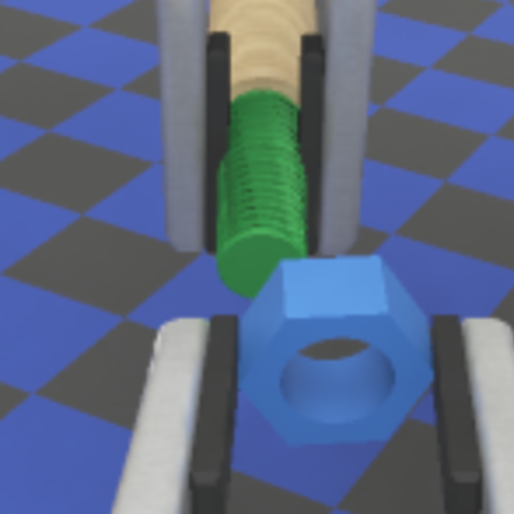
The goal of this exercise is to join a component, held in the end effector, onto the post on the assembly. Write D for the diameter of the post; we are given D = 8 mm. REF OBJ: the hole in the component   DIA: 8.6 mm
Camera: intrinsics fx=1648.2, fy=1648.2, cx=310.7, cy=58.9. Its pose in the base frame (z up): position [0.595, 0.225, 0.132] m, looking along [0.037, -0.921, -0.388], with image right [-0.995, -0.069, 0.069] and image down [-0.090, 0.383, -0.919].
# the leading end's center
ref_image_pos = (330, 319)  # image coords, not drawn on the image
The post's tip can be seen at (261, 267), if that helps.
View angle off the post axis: 40°
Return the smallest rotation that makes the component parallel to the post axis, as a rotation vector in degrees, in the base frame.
[0, 0, -2]
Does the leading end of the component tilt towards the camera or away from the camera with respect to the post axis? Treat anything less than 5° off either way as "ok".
ok
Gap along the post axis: 12 mm
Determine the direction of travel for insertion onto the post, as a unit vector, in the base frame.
[0.10, -0.98, 0.17]
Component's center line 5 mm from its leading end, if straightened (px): (333, 364)
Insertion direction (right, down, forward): [-0.02, -0.54, 0.84]
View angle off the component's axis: 42°
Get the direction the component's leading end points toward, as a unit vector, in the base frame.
[0.14, -0.98, 0.17]
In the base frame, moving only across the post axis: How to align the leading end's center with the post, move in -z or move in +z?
-z
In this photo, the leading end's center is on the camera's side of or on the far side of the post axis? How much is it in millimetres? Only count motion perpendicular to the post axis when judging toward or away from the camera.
Camera's side, 5 mm
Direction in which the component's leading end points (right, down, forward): [-0.06, -0.54, 0.84]
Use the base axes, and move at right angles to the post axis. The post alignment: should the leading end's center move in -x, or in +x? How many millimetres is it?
+x, 5 mm
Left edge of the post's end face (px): (216, 268)
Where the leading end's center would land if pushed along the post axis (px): (326, 223)
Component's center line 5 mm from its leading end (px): (335, 364)
